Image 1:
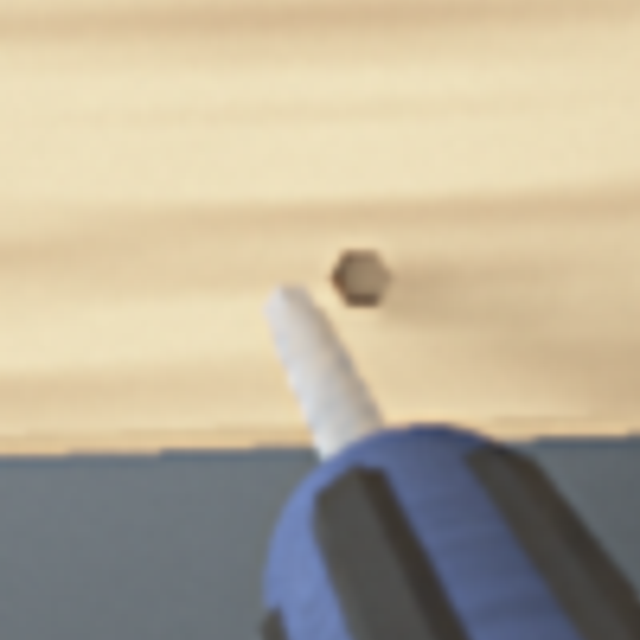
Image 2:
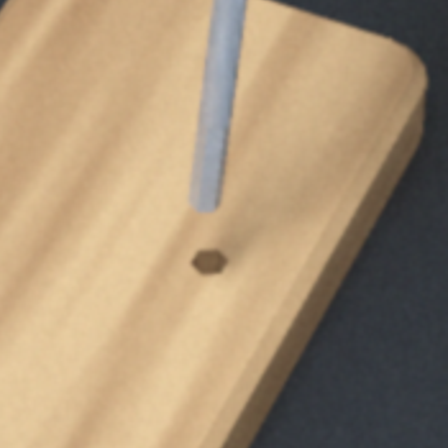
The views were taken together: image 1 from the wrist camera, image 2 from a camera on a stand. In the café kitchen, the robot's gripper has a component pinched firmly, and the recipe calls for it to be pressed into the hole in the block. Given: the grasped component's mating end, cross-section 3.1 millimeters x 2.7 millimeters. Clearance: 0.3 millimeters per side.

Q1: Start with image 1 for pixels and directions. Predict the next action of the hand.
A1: Swing the component's rear end 10° to the left, pivoting on its tip. Move the component 2.7 mm to the right and 0.5 mm toward the top of the picture. Then guide it straight in.
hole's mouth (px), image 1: [361, 278]
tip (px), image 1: [291, 309]
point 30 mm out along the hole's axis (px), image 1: [297, 344]
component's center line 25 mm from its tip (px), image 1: [320, 370]
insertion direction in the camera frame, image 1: [0.00, 0.03, 1.00]
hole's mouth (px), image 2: [209, 262]
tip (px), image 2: [204, 204]
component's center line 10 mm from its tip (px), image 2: [214, 119]
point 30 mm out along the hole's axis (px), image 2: [216, 39]
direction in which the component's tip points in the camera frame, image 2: [-0.09, 0.84, 0.54]
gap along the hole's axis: 10.9 mm
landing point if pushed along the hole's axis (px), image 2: [201, 282]
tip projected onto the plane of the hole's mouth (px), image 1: [314, 286]
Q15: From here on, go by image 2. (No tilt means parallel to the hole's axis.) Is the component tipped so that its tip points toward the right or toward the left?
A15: Its tip points toward the left.
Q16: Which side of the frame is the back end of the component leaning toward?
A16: Right
